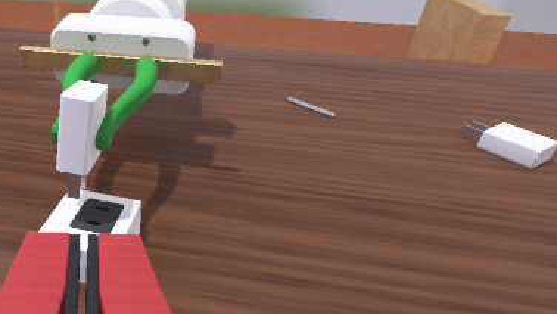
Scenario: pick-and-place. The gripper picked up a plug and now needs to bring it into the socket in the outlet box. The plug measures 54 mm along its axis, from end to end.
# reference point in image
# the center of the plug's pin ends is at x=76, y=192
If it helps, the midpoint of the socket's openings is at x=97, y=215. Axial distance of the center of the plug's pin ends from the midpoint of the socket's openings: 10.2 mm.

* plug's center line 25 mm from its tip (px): x=80, y=147
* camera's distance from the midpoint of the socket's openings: 23.1 cm
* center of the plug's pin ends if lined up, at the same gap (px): x=97, y=199
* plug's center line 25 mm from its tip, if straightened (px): x=74, y=149
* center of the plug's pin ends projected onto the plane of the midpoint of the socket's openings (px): x=77, y=208

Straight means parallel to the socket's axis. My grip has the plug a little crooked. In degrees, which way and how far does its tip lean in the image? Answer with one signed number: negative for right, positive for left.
7°

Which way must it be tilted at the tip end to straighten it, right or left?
right

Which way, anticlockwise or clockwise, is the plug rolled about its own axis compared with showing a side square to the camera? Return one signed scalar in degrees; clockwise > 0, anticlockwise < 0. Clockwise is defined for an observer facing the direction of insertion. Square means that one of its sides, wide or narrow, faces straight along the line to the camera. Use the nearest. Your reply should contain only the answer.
14

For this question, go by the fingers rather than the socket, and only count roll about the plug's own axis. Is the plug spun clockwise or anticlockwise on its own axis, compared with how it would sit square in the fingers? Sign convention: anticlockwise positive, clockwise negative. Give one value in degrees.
0

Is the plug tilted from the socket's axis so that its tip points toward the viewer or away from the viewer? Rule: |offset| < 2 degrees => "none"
toward

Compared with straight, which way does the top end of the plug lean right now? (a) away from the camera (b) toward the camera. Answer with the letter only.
a

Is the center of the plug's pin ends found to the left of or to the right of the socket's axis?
left

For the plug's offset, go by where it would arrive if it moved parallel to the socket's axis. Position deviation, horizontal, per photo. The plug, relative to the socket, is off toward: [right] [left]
Left

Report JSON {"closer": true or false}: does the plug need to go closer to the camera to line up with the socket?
{"closer": true}
